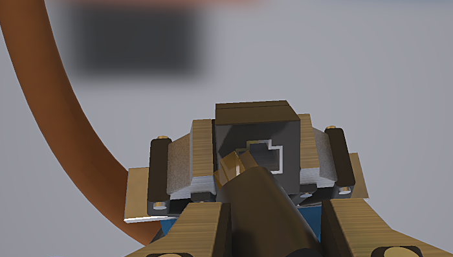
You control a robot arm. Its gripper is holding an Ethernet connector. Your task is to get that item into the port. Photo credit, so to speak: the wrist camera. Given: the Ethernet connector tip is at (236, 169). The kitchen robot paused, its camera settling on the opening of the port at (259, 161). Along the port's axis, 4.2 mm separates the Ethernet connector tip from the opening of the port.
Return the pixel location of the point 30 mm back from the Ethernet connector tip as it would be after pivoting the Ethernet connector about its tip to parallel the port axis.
(243, 235)
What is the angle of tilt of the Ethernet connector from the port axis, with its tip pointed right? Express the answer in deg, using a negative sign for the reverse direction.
-9
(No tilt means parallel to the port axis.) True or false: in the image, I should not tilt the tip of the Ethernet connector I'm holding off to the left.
True
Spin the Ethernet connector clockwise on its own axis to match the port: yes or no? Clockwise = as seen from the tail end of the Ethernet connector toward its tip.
yes
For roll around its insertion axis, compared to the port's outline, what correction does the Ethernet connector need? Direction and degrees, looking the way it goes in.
Clockwise 28°
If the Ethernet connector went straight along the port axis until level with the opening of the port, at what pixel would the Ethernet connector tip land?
(235, 163)
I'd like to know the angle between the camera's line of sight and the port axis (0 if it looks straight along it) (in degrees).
26 degrees
